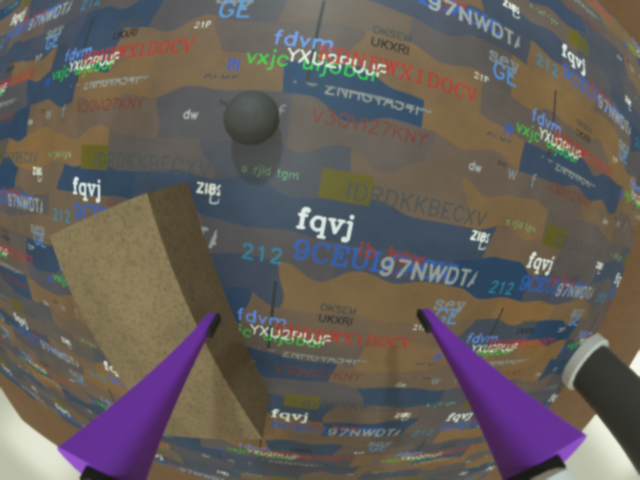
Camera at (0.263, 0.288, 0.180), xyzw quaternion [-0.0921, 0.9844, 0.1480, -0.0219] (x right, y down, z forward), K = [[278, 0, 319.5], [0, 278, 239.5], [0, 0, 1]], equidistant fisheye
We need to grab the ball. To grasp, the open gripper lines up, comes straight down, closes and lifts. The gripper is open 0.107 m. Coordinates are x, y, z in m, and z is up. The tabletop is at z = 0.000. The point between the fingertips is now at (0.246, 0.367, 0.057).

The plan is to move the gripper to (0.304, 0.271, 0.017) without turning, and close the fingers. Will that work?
Yes.
